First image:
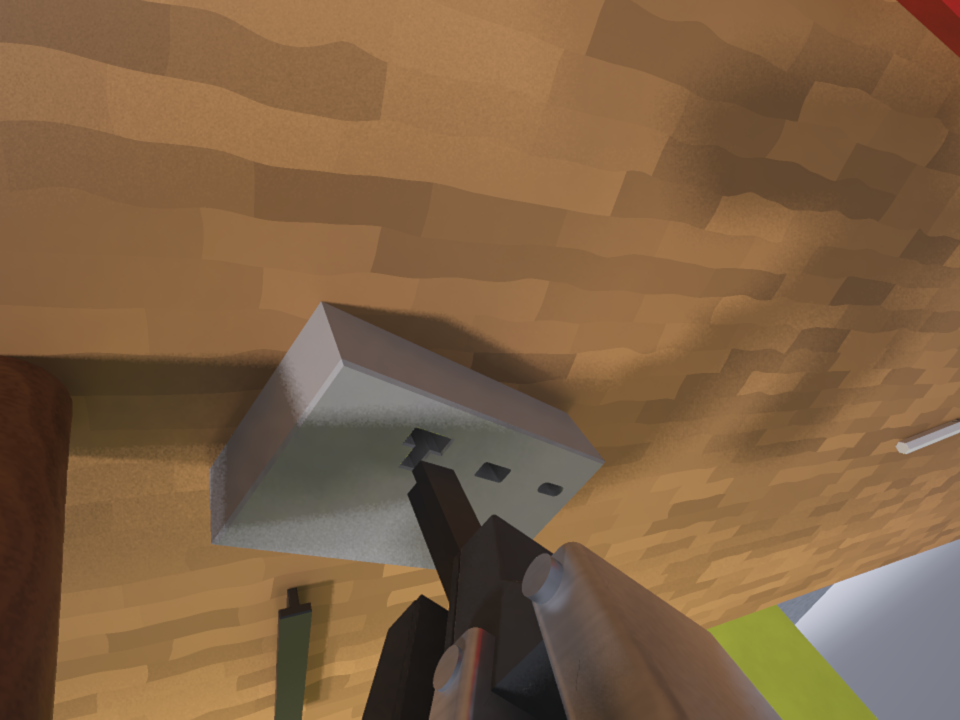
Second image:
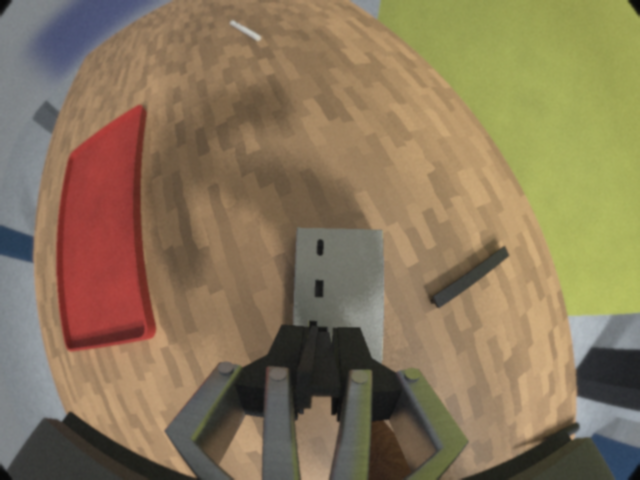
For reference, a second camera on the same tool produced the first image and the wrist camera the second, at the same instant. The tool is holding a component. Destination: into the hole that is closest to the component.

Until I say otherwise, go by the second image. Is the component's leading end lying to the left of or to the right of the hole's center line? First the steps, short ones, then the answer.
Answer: Tip at (320, 334), hole at (318, 330)
Gap along the axis ≈ 6.9 mm
Pushed straight in, it lands at (320, 332)
Its miss has a component of 2.4 px right
Scale that way ≈ 1.93 px/mm
Offset = 2.4 / 1.93 = 1.2 mm
Final answer: right

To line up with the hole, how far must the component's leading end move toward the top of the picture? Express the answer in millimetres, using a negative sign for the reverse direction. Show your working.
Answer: Tip at (320, 334), hole at (318, 330)
Gap along the axis ≈ 6.9 mm
Pushed straight in, it lands at (320, 332)
Its miss has a component of 2.2 px toward the bottom of the picture
Scale that way ≈ 1.87 px/mm
Offset = 2.2 / 1.87 = 1.2 mm
Final answer: 1.2
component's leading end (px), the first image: (424, 478)
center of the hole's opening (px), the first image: (421, 451)
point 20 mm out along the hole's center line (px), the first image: (455, 527)
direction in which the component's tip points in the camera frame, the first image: [-0.39, -0.56, 0.73]
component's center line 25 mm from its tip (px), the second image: (320, 344)
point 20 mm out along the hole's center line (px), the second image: (317, 336)
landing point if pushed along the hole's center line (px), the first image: (413, 454)

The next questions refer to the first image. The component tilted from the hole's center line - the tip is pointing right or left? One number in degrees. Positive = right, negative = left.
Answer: 0
